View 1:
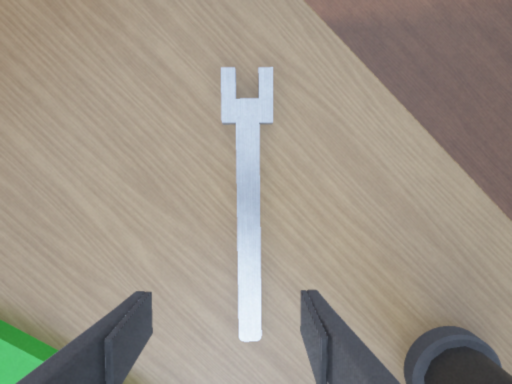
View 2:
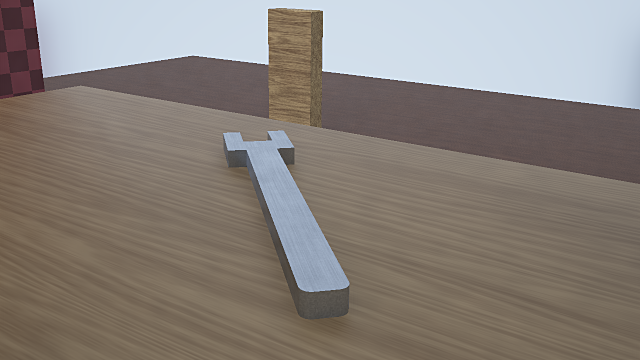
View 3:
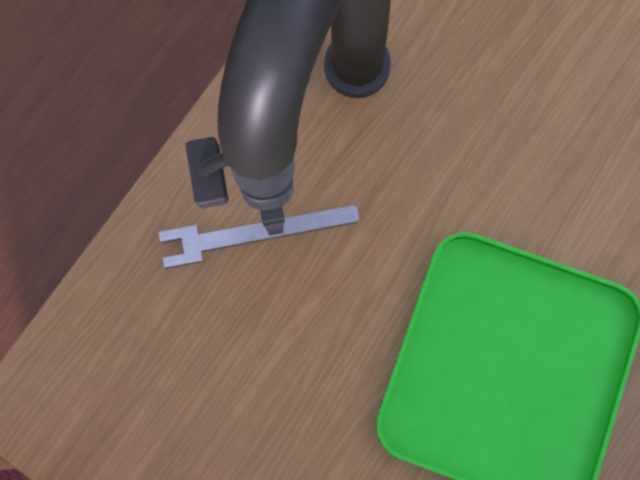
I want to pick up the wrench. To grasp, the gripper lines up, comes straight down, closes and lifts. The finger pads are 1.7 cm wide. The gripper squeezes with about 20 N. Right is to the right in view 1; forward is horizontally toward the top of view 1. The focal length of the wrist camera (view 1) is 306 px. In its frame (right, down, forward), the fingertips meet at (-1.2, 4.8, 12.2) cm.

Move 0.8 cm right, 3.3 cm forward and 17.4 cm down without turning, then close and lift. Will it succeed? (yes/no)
yes

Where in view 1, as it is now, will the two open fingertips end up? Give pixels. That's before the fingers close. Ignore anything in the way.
(218, 195) and (279, 195)
